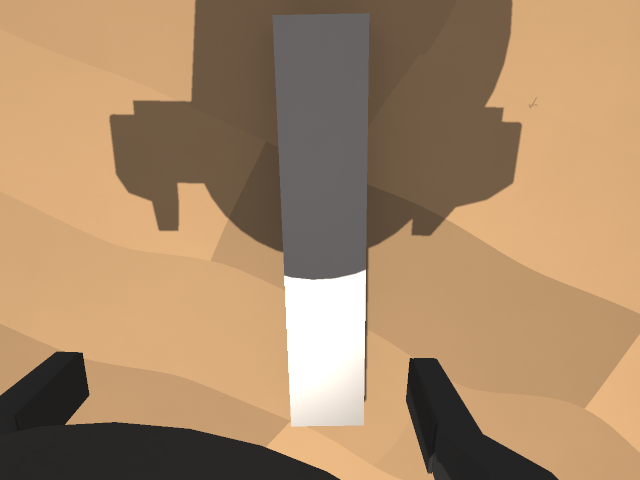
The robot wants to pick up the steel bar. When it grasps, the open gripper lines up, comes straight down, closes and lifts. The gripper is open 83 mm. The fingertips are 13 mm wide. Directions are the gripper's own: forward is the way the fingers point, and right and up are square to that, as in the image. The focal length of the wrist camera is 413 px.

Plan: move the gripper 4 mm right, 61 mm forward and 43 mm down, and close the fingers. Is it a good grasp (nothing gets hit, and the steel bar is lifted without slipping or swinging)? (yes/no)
no

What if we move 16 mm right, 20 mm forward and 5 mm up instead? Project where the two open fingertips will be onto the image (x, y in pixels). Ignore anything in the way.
(175, 321) and (449, 326)

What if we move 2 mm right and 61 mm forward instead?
(173, 283) and (380, 287)

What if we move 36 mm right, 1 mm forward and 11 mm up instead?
(223, 336) and (550, 342)

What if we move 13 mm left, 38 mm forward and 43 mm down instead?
(122, 413) and (343, 417)

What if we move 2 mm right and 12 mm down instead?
(99, 413) and (410, 419)

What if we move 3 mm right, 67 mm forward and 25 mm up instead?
(178, 220) and (386, 224)
